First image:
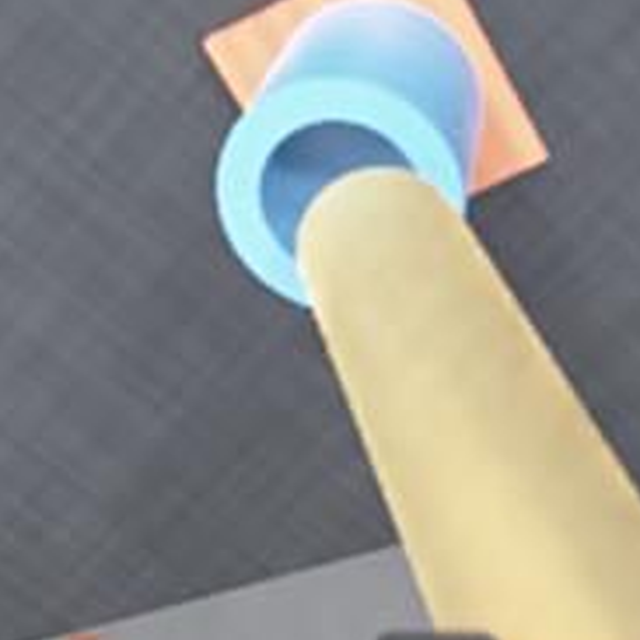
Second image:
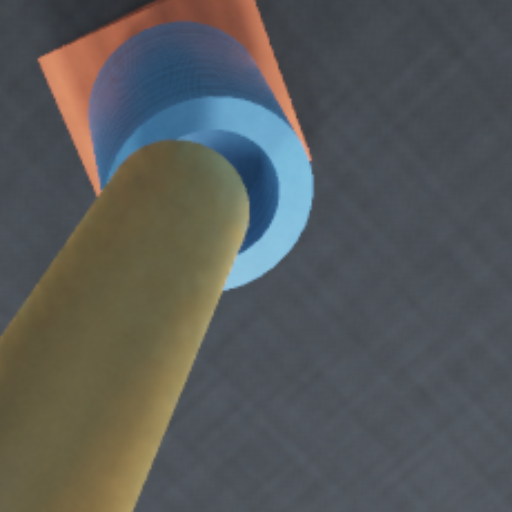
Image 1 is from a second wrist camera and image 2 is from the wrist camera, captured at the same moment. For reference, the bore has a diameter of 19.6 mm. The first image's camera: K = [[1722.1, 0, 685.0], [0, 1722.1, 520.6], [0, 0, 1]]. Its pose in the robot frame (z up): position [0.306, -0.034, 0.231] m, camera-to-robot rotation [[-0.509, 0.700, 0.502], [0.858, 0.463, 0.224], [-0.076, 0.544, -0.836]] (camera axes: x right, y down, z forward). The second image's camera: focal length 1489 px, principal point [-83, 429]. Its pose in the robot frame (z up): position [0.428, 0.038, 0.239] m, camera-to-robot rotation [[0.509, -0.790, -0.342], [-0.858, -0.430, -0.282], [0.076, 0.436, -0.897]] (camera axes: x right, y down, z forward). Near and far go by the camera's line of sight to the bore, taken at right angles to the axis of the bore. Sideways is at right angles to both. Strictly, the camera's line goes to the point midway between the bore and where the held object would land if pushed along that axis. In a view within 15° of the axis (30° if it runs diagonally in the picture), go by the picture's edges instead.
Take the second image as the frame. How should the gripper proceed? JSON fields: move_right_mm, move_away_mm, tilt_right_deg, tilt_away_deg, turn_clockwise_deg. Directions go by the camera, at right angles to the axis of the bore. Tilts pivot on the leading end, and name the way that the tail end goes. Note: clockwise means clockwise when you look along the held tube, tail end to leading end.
{"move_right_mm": 4.6, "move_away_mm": 4.2, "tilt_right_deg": 15, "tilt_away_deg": 7, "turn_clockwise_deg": 0}
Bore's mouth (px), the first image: [341, 200]
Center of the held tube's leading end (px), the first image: [382, 248]
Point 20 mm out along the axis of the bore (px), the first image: [317, 262]
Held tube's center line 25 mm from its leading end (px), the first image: [426, 335]
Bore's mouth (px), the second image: [208, 198]
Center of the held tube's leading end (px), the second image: [176, 210]
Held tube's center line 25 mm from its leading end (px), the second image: [138, 279]
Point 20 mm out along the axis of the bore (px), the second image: [228, 253]
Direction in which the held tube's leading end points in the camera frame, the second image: [0.32, -0.45, 0.83]
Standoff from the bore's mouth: 11 mm
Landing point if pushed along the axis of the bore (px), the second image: [167, 182]
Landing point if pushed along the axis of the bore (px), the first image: [392, 216]
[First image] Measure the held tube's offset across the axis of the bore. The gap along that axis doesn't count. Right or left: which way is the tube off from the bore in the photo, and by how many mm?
Right, 6 mm
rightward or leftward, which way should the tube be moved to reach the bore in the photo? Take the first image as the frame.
leftward
